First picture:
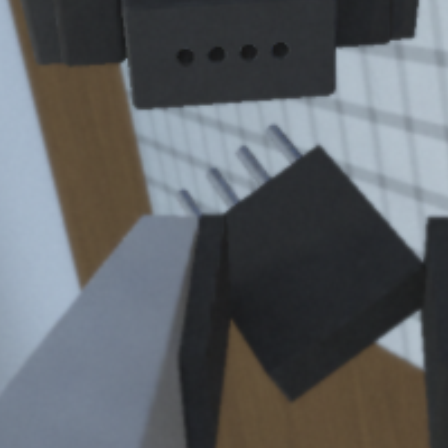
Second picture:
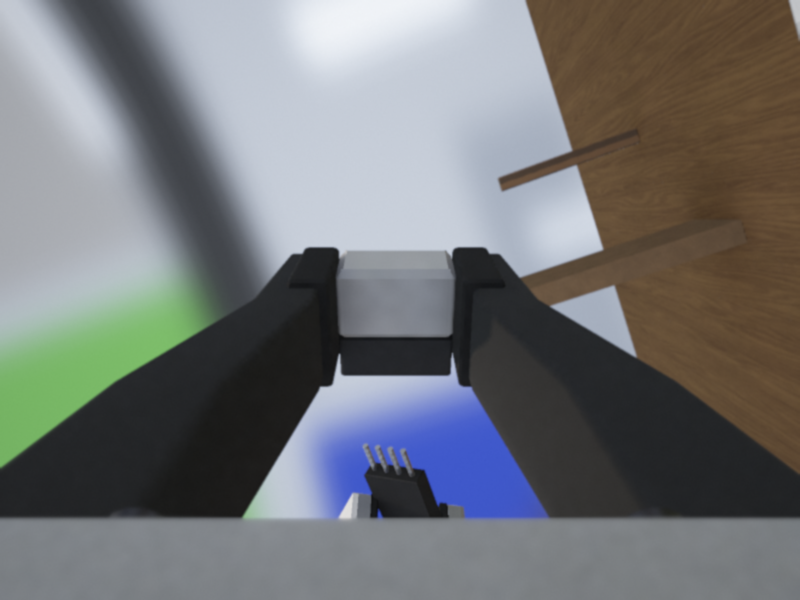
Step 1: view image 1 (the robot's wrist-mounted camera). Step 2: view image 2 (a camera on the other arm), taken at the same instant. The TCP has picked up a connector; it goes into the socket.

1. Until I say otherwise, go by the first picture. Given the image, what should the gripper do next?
Swing the connector's rear end 16° to the left and 3° nearer to the camera, pivoting on its tip. Twist it 27° clockwise, as seen from its rear end. Move the connector 2.7 mm to the right and 1.4 mm further from the camera. Then slide it straight in.

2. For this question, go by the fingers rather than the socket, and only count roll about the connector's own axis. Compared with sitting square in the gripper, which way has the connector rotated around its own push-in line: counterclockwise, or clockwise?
It has rotated counterclockwise, by 26 degrees.

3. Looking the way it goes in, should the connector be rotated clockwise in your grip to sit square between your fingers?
Yes
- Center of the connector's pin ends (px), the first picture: (227, 163)
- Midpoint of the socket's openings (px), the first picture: (233, 54)
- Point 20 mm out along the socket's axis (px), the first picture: (253, 149)
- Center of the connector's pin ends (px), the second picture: (383, 447)
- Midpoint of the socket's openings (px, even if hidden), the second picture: (395, 360)
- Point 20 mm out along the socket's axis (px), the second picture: (395, 432)
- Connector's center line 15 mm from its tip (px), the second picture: (401, 492)
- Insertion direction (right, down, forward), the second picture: [0.00, -0.89, -0.45]
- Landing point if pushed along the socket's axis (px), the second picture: (382, 363)
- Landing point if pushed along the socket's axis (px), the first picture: (206, 47)
